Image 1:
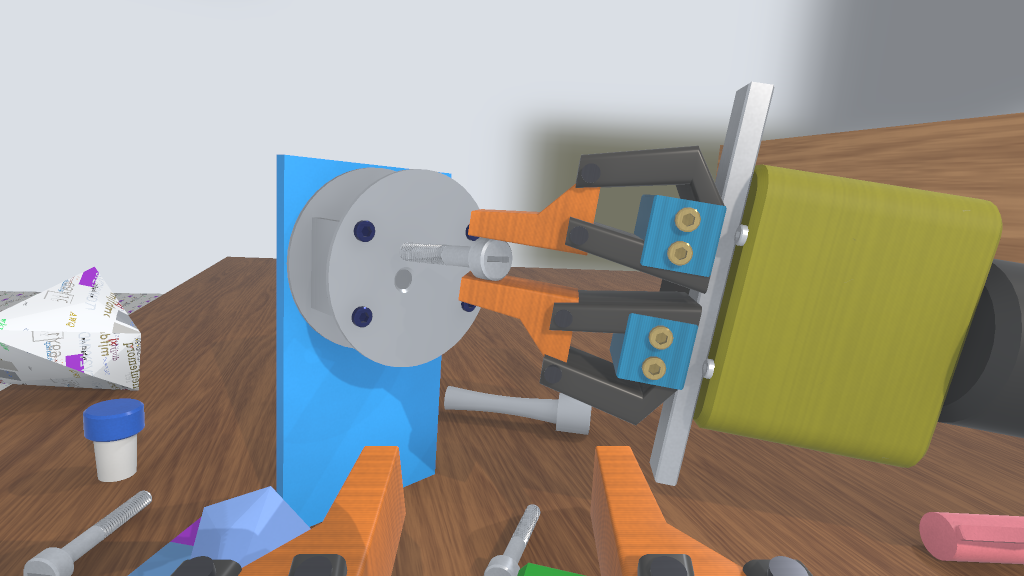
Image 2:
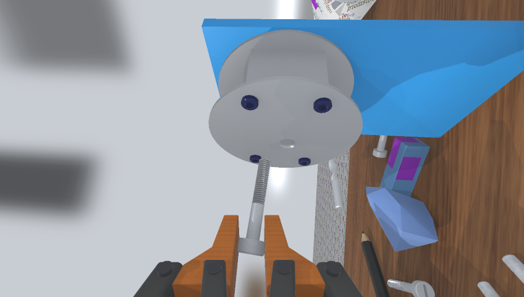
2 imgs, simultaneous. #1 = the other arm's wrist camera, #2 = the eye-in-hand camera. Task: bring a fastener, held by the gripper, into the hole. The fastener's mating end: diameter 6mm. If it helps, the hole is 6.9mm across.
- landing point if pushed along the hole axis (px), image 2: (265,148)
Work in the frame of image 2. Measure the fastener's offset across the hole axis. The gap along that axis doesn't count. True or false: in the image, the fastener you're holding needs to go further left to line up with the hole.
False
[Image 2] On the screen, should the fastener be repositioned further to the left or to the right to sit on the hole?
It should be repositioned further to the right.
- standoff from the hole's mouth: 7.4 mm
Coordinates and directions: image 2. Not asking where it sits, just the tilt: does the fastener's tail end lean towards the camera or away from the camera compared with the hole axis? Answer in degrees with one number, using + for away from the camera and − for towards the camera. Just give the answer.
2.9
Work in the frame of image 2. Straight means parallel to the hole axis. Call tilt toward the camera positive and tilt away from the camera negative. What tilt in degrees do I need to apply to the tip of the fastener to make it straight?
-2.9°
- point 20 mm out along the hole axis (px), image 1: (443,289)
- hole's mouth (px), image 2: (287,143)
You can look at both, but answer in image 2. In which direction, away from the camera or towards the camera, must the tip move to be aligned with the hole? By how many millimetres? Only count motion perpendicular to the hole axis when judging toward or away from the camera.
5.2 mm towards
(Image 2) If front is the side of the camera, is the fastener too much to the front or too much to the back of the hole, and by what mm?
Too much to the back, 5.2 mm.
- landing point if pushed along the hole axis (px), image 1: (393,248)
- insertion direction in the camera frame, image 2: [0.08, -0.87, 0.49]
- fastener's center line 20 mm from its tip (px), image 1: (445,254)
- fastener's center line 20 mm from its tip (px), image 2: (258,200)
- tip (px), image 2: (264,160)
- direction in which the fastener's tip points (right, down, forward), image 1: [-0.70, -0.09, 0.71]
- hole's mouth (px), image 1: (405,279)
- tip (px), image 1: (406,251)
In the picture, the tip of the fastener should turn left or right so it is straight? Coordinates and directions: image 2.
left
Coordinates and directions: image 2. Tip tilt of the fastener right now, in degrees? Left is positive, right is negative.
-4.5°
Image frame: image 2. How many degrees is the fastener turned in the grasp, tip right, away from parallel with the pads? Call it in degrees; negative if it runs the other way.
9.0
